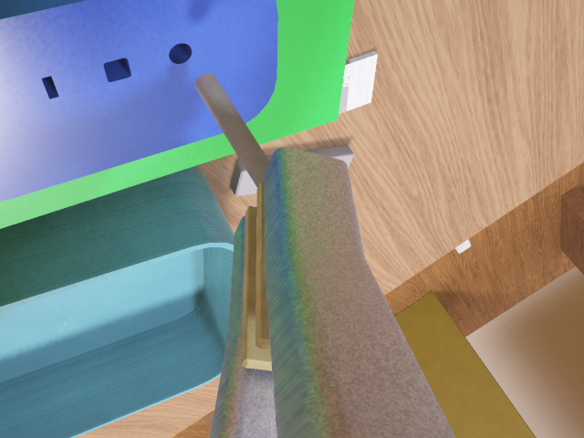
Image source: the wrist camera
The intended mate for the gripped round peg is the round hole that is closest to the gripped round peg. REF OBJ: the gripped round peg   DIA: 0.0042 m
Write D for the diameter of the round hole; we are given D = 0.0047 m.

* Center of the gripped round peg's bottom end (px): (205, 81)
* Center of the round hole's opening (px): (180, 53)
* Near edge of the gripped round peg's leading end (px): (201, 75)
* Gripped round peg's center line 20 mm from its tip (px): (255, 161)
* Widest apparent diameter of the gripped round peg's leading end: 22 px
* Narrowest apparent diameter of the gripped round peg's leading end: 15 px
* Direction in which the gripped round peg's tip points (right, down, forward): [-0.49, -0.78, 0.39]
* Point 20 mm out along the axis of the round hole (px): (218, 119)
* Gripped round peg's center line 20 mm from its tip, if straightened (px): (247, 154)
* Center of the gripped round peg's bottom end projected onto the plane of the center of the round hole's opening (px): (185, 48)
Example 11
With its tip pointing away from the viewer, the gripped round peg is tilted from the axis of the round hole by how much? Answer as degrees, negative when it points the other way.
-8
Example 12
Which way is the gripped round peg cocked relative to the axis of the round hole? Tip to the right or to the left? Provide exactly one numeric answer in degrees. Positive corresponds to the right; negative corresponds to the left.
-2
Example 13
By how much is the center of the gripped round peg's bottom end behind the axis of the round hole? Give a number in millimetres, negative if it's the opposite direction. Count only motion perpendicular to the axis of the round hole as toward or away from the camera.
-0.4
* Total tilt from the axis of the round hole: 8°
